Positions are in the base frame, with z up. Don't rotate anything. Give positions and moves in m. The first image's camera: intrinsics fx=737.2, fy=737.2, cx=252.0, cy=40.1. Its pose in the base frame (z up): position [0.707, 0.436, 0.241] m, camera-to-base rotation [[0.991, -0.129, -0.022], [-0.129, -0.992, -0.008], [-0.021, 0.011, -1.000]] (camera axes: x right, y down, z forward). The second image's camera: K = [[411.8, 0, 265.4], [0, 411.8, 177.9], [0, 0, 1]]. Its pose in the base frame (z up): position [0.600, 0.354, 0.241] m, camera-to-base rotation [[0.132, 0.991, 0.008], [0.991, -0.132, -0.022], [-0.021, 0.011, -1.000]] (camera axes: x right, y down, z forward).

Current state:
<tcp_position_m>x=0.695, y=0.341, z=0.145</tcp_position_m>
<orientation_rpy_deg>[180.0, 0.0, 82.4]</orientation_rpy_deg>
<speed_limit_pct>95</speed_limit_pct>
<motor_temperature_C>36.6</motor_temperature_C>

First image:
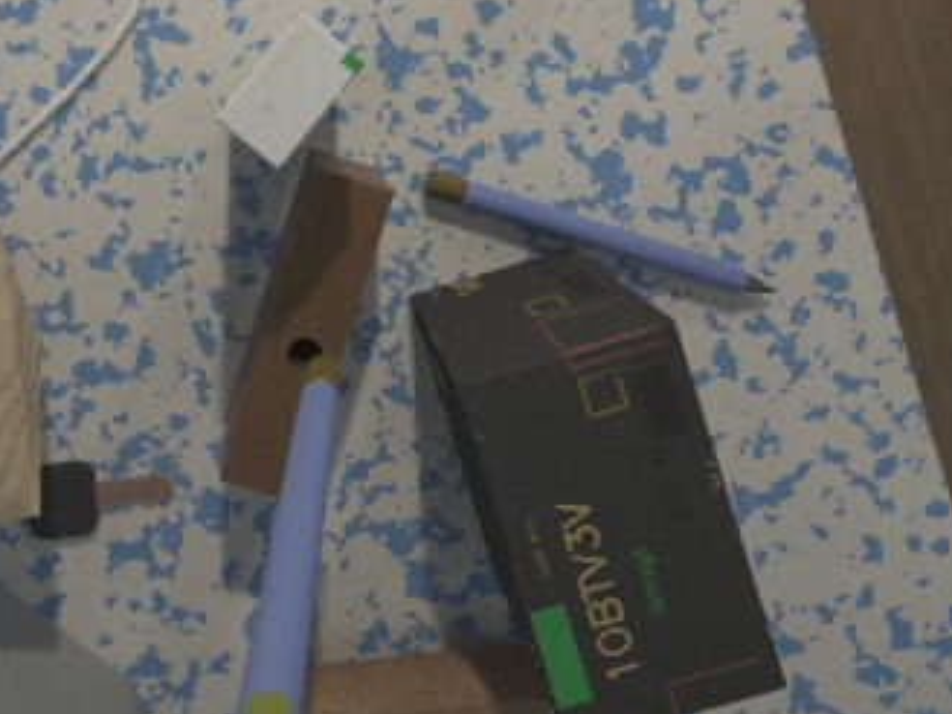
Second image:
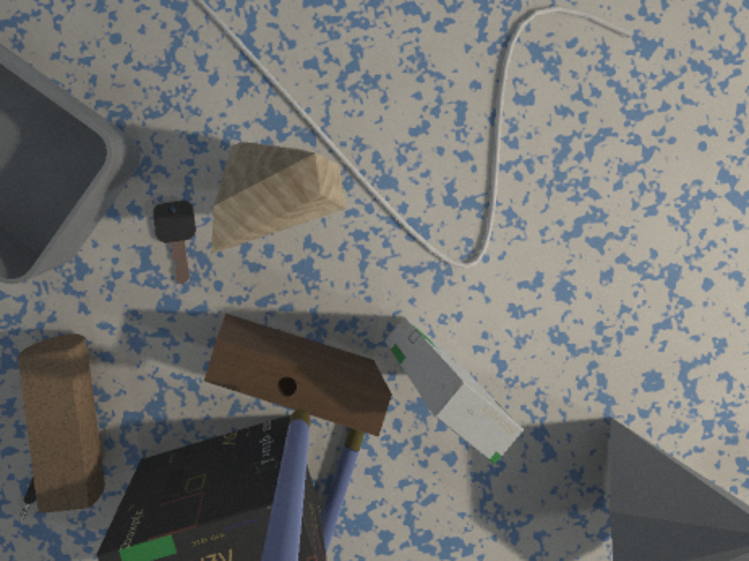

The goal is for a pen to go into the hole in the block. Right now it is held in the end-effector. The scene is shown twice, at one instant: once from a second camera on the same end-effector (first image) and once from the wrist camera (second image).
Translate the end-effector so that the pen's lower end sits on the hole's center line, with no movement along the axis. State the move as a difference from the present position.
x=-0.004, y=-0.005, z=0.000
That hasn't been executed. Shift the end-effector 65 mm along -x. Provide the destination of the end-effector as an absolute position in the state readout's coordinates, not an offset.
x=0.630, y=0.341, z=0.145
